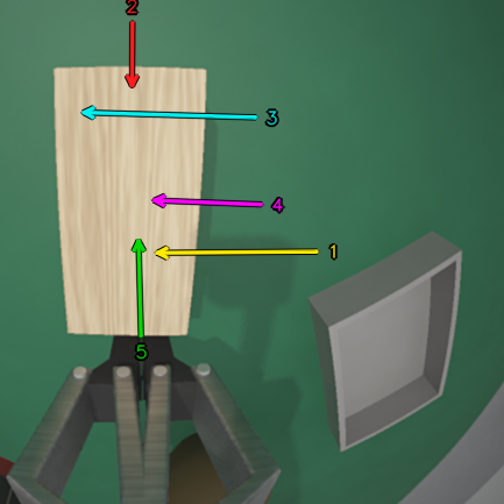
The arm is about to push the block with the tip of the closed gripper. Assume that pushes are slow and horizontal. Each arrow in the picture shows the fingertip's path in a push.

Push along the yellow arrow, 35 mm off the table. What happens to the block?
It slides, and turns clockwise by about 10° (seen from above).
